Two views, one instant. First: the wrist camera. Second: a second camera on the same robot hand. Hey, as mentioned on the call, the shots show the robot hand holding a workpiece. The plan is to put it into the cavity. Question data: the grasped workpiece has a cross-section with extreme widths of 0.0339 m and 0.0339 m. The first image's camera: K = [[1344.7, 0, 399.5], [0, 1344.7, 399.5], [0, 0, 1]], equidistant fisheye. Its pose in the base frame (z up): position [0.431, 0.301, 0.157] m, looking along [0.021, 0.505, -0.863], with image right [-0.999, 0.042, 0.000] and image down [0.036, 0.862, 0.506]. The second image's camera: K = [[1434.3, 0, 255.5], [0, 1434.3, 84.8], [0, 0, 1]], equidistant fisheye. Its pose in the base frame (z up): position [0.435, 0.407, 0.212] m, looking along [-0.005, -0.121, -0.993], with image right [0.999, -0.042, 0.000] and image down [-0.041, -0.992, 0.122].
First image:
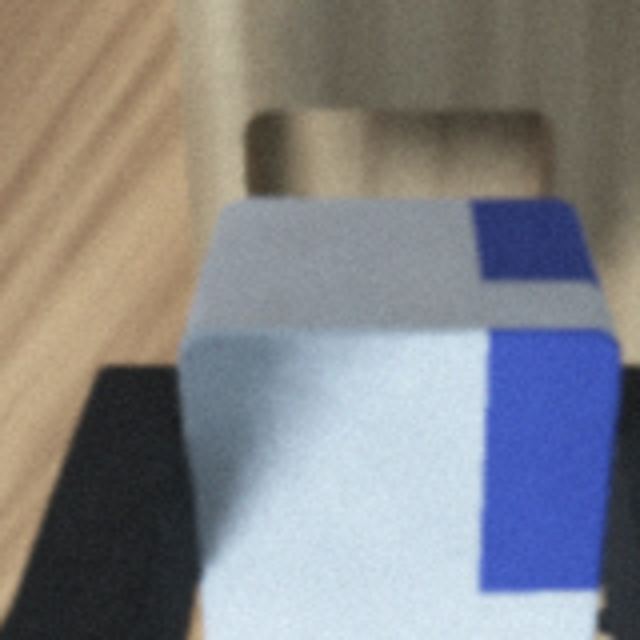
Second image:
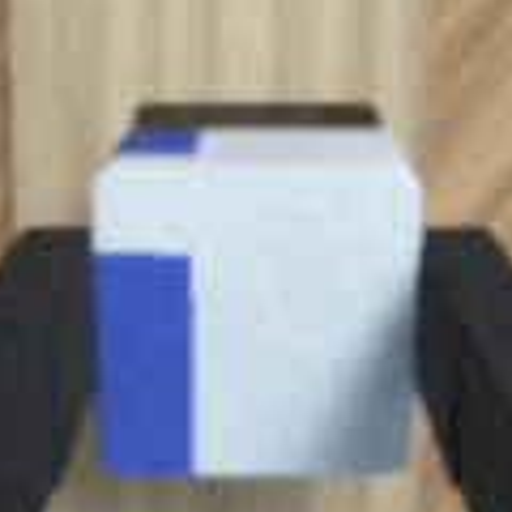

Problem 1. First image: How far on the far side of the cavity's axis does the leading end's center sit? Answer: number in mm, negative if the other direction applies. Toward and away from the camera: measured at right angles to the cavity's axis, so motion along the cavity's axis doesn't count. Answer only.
0.1
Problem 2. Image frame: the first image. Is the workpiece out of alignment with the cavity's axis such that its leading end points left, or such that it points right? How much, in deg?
0 deg
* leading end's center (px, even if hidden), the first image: (398, 357)
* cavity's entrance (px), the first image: (399, 253)
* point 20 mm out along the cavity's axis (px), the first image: (399, 335)
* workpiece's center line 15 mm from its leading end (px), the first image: (399, 439)
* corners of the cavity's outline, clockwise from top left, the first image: (241, 110), (558, 110), (543, 385), (256, 385)
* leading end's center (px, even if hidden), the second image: (257, 266)
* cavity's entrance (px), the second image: (256, 224)
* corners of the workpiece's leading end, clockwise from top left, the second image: (120, 133), (393, 133), (388, 393), (125, 392)
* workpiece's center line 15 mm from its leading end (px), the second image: (256, 298)
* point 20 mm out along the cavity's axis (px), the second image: (256, 259)
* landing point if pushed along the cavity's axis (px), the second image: (257, 223)
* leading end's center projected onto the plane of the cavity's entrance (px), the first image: (398, 254)
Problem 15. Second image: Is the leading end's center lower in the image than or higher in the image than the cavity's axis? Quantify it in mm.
0.1 mm higher
